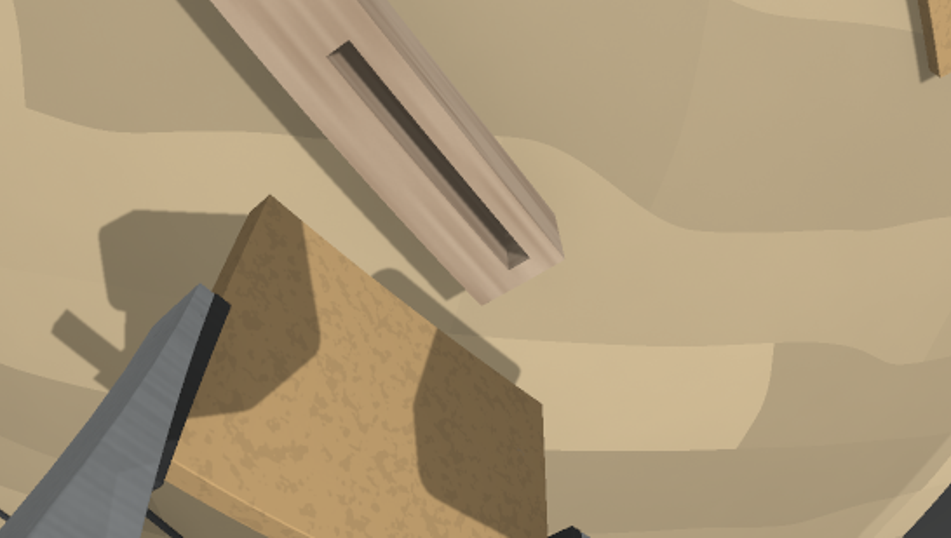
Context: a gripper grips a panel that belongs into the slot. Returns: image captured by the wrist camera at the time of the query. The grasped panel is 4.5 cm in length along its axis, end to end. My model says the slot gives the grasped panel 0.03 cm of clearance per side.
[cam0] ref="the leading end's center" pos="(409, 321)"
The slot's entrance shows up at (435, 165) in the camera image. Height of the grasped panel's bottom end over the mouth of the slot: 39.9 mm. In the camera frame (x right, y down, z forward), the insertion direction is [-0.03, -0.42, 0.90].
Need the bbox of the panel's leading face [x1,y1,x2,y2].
[249, 193, 542, 414]
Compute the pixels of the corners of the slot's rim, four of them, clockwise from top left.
(325, 56), (348, 39), (530, 258), (508, 270)
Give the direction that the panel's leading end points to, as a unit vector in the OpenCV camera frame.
[0.03, -0.49, 0.87]
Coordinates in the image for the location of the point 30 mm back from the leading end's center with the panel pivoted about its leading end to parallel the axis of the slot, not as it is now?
(398, 469)
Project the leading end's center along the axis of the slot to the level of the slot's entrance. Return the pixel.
(420, 195)
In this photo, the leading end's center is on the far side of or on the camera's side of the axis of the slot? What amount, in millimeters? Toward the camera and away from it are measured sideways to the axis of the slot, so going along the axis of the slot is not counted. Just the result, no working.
Far side, 7.5 mm
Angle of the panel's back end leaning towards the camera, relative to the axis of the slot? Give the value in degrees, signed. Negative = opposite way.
-5
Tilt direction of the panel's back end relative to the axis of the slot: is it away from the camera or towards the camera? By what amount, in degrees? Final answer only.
Away, 5°
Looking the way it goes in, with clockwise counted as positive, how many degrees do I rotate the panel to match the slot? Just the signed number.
+7
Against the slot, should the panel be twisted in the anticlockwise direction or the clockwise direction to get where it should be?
clockwise
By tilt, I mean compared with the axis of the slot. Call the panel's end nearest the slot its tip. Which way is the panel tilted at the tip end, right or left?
Right
